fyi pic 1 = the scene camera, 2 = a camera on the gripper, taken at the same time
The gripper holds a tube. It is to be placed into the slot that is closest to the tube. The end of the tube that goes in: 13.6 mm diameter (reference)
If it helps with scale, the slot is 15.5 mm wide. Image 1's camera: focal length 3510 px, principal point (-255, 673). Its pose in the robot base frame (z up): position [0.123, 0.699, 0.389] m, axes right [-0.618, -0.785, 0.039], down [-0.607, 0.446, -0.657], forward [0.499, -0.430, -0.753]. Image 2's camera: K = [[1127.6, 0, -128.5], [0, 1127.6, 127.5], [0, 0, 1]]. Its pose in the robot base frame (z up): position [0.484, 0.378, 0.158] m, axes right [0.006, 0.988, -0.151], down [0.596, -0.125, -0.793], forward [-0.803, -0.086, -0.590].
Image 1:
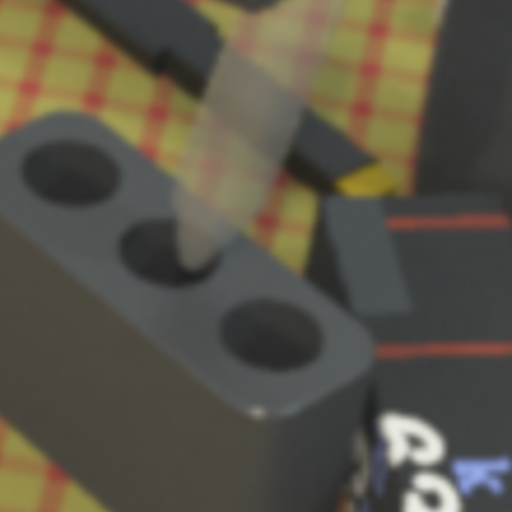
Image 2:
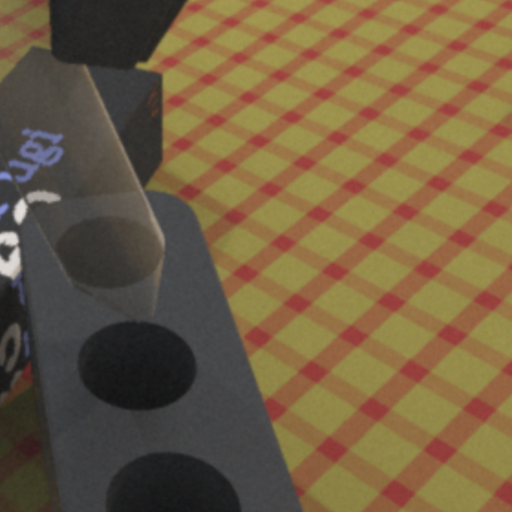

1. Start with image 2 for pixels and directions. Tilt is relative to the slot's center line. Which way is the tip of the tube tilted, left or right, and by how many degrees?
Right, 17 degrees
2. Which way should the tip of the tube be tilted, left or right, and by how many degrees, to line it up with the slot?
Left, 17 degrees
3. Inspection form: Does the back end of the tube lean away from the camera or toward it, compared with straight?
The back end leans 4° toward the camera.
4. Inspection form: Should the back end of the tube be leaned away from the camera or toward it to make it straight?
The back end should be leaned 4° away from the camera.
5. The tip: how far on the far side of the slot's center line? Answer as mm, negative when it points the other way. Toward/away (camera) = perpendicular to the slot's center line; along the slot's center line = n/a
6
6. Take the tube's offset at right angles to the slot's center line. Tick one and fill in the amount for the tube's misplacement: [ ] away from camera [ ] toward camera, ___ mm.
Away from camera, 6 mm
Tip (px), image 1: (189, 263)
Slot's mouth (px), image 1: (169, 252)
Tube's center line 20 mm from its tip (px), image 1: (236, 146)
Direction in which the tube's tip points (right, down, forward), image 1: [-0.26, 0.77, 0.58]
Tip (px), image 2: (142, 312)
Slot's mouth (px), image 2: (136, 364)
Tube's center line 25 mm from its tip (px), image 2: (79, 187)
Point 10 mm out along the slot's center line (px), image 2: (135, 311)
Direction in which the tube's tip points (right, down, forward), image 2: [0.44, 0.71, 0.55]
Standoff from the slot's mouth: 3 mm
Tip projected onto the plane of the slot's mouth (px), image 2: (142, 329)
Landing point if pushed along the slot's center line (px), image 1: (186, 279)
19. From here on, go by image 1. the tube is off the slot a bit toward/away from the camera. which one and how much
toward, 5 mm
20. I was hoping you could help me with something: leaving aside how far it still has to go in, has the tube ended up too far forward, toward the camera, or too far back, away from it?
forward
